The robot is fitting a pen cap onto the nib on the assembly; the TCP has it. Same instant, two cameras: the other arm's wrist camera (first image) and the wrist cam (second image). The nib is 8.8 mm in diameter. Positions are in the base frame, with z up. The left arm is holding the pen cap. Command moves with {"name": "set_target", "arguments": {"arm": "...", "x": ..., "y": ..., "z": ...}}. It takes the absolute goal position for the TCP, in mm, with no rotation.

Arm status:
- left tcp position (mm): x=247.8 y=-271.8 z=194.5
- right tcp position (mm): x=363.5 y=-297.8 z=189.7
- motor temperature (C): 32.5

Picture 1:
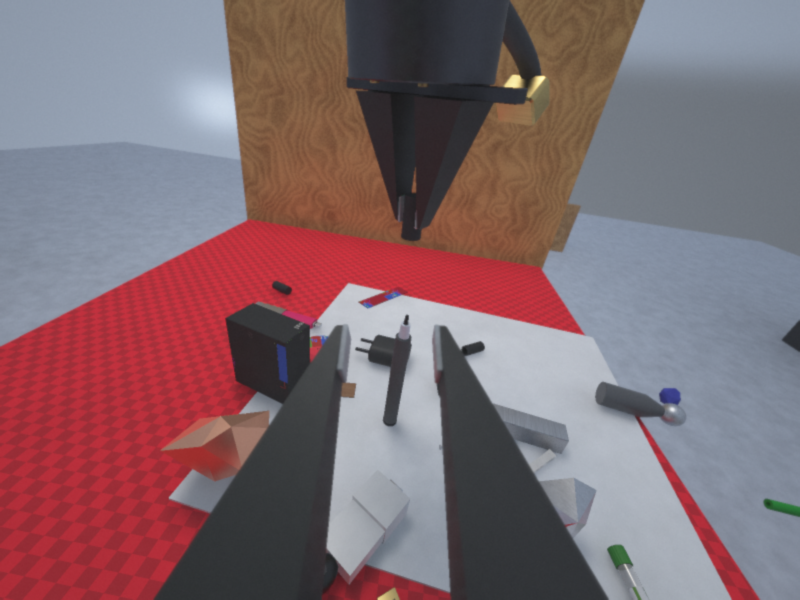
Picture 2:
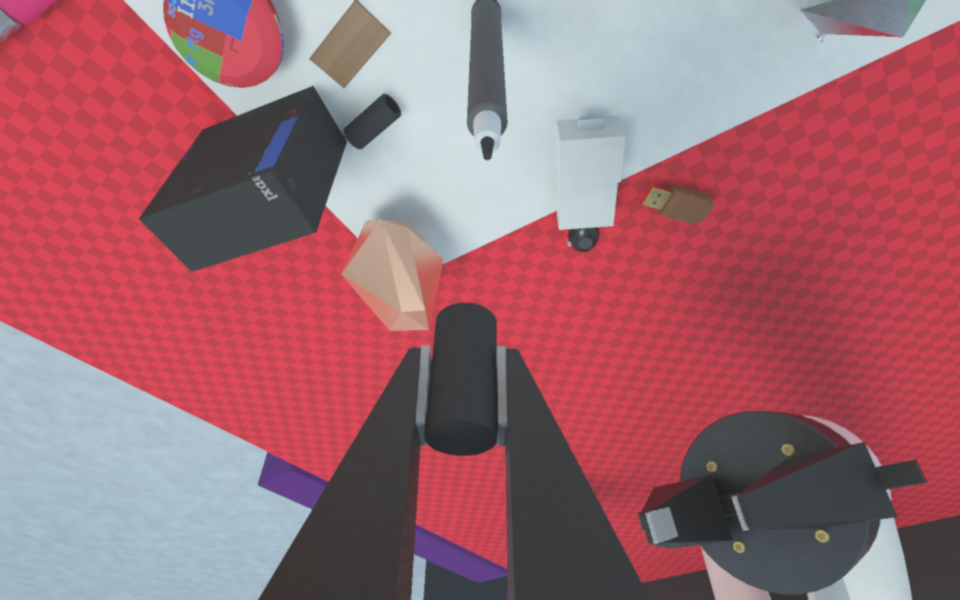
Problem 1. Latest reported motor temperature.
32.5 C
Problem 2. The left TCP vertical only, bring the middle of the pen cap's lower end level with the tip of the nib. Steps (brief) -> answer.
Now at x=247.8 y=-271.8 z=194.5
Move by x=0.0 y=0.0 z=-62.2
x: 247.8 + 0.0 = 247.8
y: -271.8 + 0.0 = -271.8
z: 194.5 - 62.2 = 132.3
Answer: {"name": "set_target", "arguments": {"arm": "left", "x": 247.8, "y": -271.8, "z": 132.3}}
